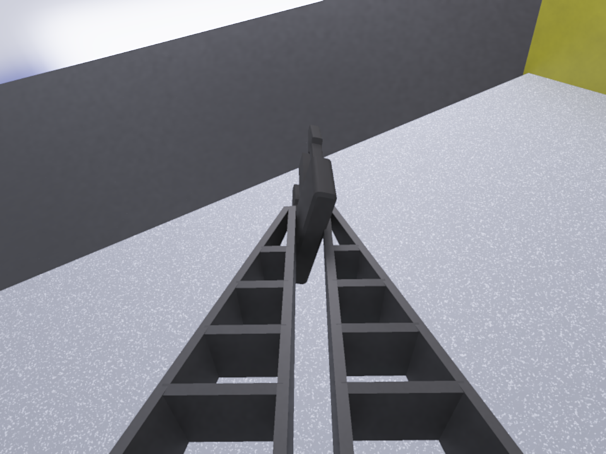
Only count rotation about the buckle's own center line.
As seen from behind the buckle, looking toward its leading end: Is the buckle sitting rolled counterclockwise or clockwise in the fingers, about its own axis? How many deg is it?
clockwise, 15 deg

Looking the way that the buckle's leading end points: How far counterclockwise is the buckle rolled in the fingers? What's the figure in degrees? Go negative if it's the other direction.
-15

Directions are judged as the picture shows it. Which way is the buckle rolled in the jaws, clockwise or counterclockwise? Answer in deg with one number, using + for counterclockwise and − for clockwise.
-15

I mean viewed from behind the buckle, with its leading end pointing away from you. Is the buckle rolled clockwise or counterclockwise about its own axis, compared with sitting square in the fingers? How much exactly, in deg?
clockwise, 15 deg
